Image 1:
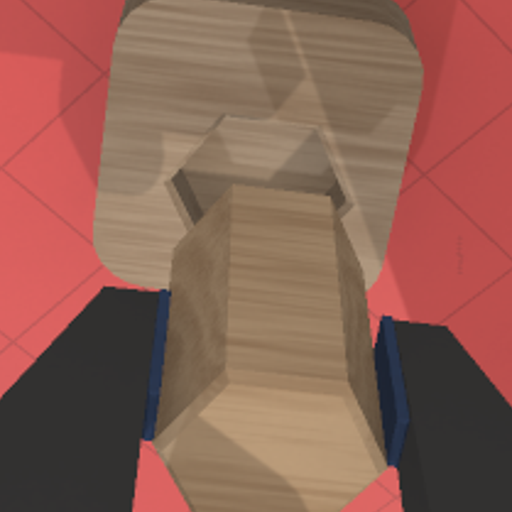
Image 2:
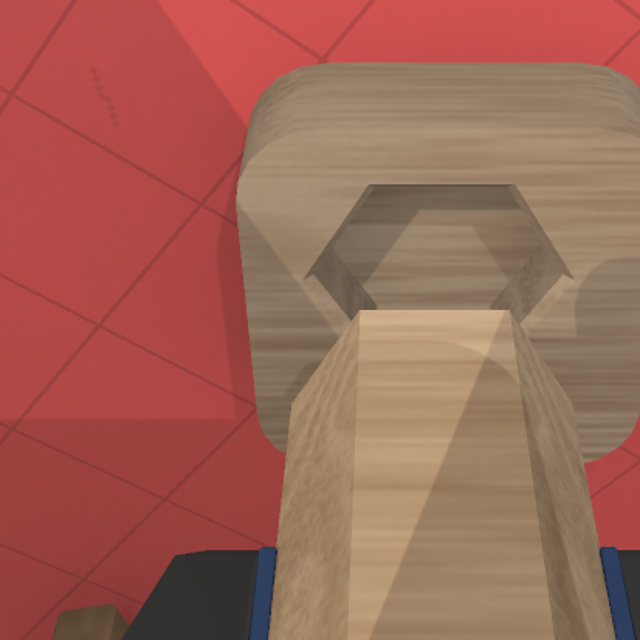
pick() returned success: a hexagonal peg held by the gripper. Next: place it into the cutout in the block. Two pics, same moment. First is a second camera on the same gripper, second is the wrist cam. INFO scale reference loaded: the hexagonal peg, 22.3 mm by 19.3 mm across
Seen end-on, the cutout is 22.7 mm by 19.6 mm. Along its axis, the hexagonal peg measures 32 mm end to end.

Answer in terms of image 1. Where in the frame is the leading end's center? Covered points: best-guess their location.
[268, 255]
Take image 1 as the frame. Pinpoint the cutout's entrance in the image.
[259, 193]
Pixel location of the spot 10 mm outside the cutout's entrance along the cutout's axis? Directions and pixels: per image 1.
[259, 236]
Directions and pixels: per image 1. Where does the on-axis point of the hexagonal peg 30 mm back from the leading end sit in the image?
[270, 445]
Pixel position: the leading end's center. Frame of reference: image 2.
[431, 395]
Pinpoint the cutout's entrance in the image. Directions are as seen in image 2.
[438, 280]
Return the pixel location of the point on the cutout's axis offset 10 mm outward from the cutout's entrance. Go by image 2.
[443, 359]
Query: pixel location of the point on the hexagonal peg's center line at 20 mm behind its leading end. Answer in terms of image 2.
[440, 613]
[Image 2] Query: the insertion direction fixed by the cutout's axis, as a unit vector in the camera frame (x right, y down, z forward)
[0.00, -0.58, 0.81]
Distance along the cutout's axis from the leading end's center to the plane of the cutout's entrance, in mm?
14.0 mm
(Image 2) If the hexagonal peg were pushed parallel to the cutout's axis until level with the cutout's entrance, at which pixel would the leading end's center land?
[426, 282]
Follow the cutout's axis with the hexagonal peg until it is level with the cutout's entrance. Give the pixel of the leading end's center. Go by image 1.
[267, 193]
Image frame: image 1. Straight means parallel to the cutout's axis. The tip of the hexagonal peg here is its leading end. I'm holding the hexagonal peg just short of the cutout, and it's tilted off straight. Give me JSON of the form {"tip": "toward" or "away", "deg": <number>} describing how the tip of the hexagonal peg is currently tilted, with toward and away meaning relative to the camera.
{"tip": "toward", "deg": 2}
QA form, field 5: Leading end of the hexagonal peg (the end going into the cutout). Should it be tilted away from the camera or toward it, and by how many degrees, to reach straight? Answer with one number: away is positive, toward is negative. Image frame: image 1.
2°
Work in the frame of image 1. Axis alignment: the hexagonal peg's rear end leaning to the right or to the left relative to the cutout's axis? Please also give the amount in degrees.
0°
